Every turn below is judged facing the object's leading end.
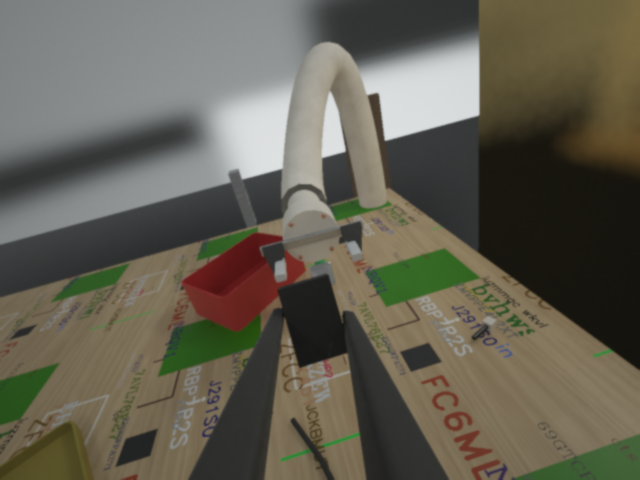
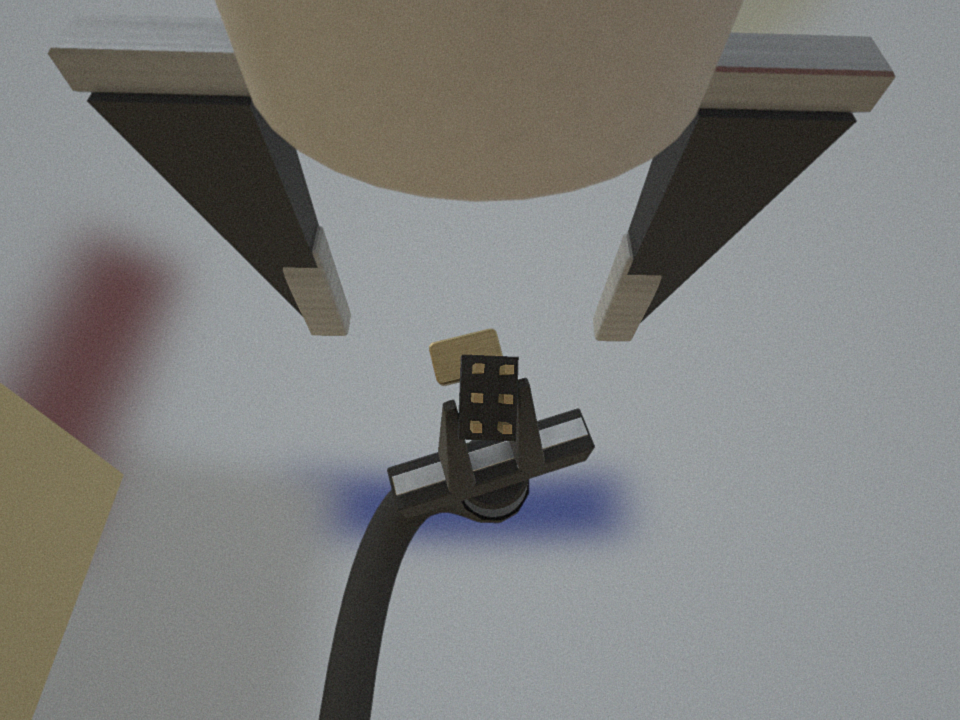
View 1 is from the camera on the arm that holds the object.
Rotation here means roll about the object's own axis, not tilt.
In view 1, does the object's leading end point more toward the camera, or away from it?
away
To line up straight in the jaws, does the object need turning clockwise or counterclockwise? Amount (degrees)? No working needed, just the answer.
counterclockwise, 19 degrees
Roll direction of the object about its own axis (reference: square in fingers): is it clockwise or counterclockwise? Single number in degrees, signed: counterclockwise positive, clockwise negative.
-19
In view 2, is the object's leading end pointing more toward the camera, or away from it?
toward
